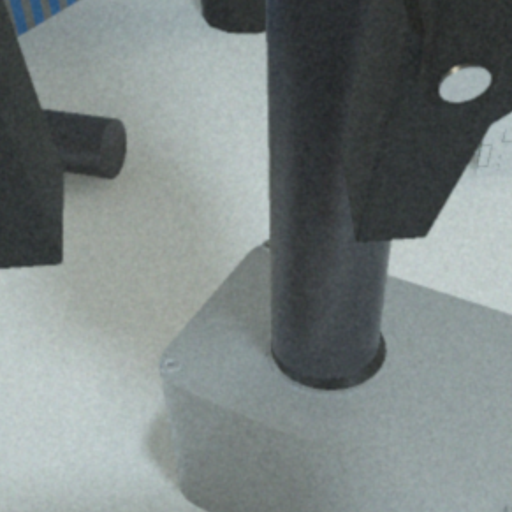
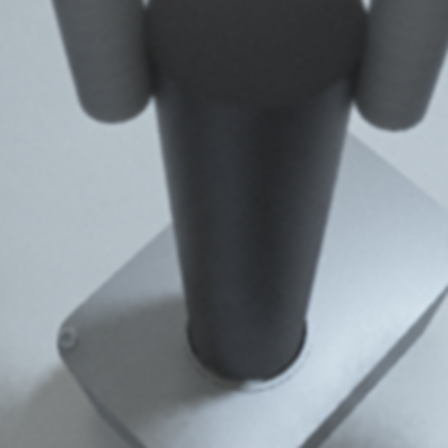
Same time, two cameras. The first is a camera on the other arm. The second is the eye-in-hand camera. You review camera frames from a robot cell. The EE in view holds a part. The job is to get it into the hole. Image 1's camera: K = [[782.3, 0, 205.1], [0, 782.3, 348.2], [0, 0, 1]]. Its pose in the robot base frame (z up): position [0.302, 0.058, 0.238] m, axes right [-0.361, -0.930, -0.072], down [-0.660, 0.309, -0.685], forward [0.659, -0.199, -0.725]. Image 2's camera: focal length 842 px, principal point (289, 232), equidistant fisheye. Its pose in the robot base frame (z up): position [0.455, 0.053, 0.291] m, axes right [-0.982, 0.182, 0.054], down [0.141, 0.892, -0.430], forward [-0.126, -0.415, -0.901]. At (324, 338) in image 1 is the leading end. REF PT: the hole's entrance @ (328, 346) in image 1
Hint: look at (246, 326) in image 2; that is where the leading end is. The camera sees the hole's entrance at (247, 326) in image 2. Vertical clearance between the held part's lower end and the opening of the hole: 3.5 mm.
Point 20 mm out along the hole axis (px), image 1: (331, 296)
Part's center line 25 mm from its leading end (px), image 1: (328, 273)
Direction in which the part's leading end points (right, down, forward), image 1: [0.07, 0.68, 0.73]
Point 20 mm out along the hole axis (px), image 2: (247, 301)
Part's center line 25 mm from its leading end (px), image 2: (247, 293)
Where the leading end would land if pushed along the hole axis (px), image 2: (246, 331)
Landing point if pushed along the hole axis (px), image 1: (324, 347)

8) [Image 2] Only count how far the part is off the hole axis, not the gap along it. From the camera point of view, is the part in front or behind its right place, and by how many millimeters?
In front, 1.2 mm

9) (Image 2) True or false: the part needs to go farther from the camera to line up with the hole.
True

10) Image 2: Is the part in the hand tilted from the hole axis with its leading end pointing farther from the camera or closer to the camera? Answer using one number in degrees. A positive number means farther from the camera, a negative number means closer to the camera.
0
